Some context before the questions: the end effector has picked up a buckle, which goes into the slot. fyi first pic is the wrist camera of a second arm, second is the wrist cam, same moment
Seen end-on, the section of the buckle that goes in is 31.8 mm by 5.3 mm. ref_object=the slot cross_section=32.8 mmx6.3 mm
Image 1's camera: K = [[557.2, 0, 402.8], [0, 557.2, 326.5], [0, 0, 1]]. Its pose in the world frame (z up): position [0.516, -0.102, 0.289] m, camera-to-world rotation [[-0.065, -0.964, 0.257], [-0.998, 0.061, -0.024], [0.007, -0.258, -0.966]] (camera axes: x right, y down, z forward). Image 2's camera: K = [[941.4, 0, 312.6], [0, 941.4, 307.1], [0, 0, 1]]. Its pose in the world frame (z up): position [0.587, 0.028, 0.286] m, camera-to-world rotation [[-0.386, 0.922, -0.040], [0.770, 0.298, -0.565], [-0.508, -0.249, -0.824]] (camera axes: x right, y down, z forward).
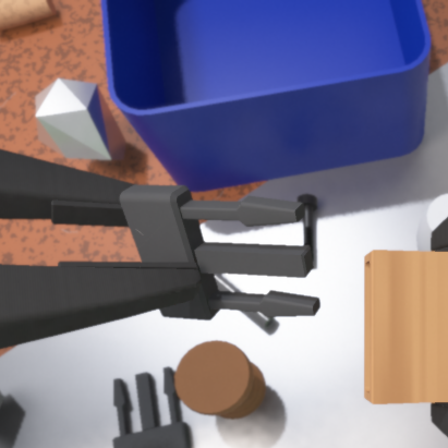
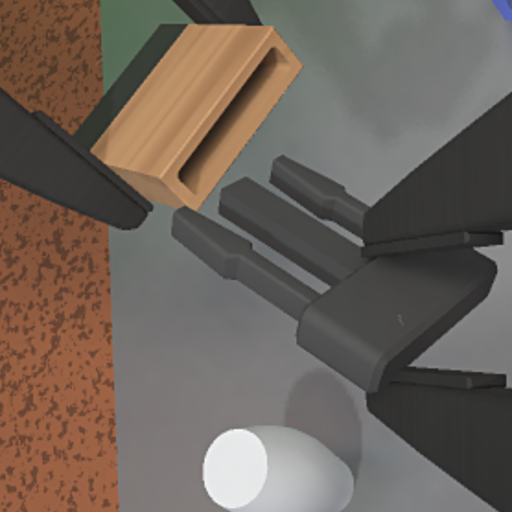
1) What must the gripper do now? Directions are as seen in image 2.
Swing the buckle's rear end 17° up in the image and 22° toward the camera, pivoting on its leading end. Twist it 34° counterclockwise, as seen from its rear end. Move the buckle 13 mm up in the image and 9 mm away from the camera. Then push it straight in.

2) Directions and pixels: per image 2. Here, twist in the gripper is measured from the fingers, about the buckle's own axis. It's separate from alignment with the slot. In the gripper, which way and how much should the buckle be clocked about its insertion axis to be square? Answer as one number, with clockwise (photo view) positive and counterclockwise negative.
30°

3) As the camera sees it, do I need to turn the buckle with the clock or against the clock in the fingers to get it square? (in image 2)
with
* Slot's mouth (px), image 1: (367, 327)
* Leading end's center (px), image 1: (309, 262)
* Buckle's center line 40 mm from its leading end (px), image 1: (165, 255)
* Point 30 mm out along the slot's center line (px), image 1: (243, 327)
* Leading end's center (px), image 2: (230, 193)
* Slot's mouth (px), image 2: (235, 119)
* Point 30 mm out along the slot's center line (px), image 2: (337, 134)
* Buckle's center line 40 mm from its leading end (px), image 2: (414, 310)
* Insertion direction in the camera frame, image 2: [-0.63, -0.23, 0.74]
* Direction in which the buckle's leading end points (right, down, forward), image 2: [-0.77, -0.51, 0.38]
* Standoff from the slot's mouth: 15 mm
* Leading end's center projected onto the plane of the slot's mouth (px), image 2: (185, 182)
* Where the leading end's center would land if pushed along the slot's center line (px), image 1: (367, 263)
